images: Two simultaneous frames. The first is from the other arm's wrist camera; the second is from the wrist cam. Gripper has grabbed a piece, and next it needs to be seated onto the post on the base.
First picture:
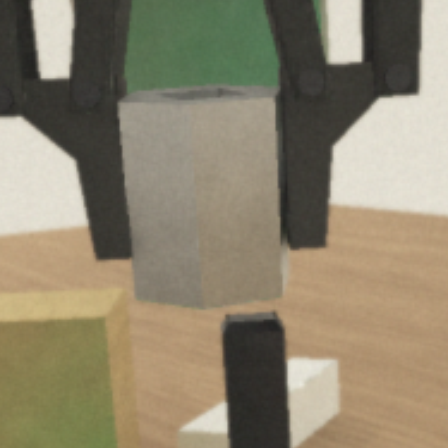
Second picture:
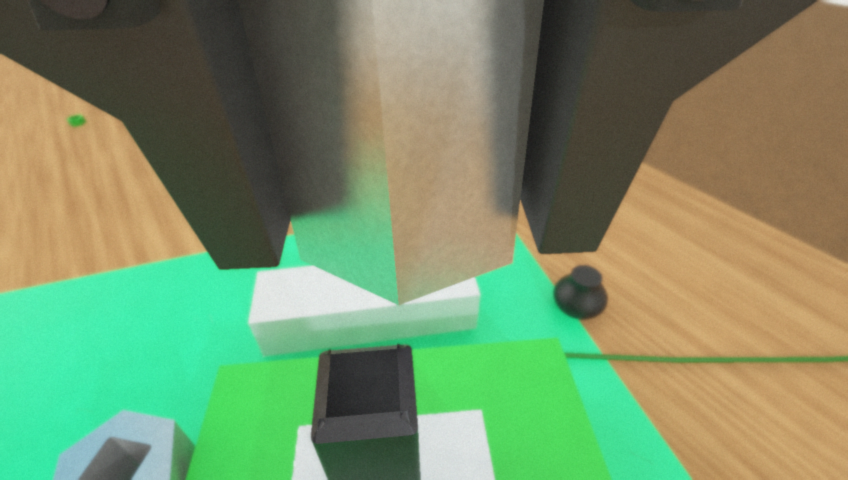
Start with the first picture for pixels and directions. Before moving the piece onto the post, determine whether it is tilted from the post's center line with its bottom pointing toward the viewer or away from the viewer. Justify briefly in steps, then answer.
If it were straight, the piece would be seen about 81° from end-on
It's seen about 76° from end-on
Its top leans 81 - 76 = 5° toward the viewer, so its bottom points away from the viewer
Final answer: Away

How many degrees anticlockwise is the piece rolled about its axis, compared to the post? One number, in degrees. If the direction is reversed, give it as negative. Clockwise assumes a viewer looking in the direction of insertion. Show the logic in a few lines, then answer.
Across its bottom, its midline runs from [140, 299] to [284, 277]
Matched to the post, that would run from [135, 292] to [292, 284]
So it's rolled about 22° anticlockwise
Final answer: +22

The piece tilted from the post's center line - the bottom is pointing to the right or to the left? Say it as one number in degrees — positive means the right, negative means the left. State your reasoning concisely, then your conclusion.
Bottom at [214, 288]
30 mm back along its center line: [203, 123]
If it were straight, that would be at [202, 122]
The difference has a component of 1.1 px to the right
At about 5.59 px/mm, that's 1.1 / 5.59 = 0.2 mm
Its top leans asin(0.2 / 30) = 0° that way
Final answer: 0

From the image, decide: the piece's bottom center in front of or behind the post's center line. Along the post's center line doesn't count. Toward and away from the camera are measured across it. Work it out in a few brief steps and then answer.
The first picture: bottom at [214, 288], post at [251, 316]
The second picture: bottom at [410, 227], post at [363, 381]
Let g be the gap along the axis, d the offset away from the first picture's camera, and s the offset to the right in the first picture
s ≈ -7.0 mm
In the first picture it looks 5.6 mm out along the axis: 0.98 g + 0.18 d = 5.6
In the second picture it looks 18.7 mm out along the axis: 0.53 g - 0.83 d + 0.17 s = 18.7
Solving: g = 9.1 mm, d = -18.2 mm
Final answer: In front

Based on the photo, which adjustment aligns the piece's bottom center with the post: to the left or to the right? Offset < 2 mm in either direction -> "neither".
Right

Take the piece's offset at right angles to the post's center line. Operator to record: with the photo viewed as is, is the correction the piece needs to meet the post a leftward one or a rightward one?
Rightward
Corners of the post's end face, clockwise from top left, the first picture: [225, 313], [276, 310], [279, 319], [226, 322]
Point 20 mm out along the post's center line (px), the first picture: [245, 216]
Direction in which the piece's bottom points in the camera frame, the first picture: [0.04, 0.91, 0.40]
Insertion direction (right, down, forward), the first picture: [0.05, 0.95, 0.32]
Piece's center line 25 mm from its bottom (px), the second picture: [399, 38]
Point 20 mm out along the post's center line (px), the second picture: [340, 267]
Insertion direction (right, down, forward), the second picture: [0.02, 0.75, 0.67]
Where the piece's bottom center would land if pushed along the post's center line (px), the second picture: [412, 272]
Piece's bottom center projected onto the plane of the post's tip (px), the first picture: [217, 335]

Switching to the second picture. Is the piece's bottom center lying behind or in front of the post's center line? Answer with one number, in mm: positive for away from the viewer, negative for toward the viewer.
+17.7

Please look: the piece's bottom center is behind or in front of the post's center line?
Behind
